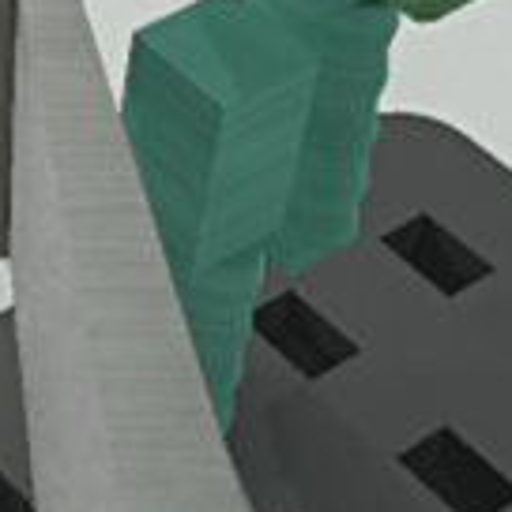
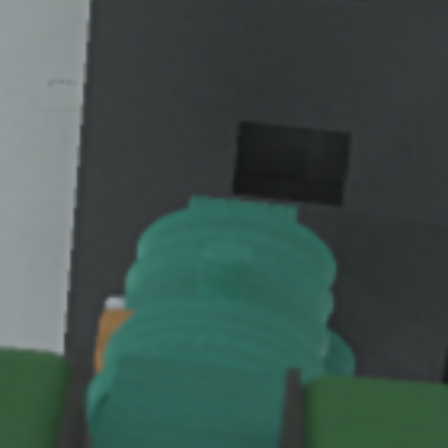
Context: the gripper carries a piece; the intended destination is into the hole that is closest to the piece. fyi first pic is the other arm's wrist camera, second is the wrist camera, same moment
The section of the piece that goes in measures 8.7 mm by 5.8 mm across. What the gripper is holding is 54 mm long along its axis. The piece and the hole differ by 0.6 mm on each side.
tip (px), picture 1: (277, 241)
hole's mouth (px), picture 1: (300, 334)
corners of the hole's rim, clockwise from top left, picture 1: (239, 317), (291, 288), (362, 351), (311, 382)
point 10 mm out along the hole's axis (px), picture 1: (317, 265)
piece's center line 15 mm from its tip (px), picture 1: (298, 124)
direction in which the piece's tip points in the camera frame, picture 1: [-0.01, 0.78, 0.62]
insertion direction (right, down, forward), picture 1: [-0.03, 0.76, 0.65]
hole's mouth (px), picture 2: (291, 164)
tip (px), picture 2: (242, 231)
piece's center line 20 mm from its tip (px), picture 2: (218, 339)
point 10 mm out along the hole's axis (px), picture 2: (289, 207)
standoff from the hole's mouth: 11.3 mm
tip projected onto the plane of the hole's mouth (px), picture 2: (247, 181)
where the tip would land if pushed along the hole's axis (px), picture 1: (259, 320)
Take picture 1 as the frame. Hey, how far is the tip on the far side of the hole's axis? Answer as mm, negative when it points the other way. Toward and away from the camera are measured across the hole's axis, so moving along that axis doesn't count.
0.5
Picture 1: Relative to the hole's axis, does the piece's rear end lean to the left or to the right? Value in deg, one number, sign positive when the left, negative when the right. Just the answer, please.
2
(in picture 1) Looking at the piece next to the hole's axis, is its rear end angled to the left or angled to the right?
left
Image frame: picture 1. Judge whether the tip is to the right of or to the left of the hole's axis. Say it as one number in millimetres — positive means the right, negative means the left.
-4.2
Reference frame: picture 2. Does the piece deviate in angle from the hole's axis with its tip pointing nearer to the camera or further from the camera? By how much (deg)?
0°
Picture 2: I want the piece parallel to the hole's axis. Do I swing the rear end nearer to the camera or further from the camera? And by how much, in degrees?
0°
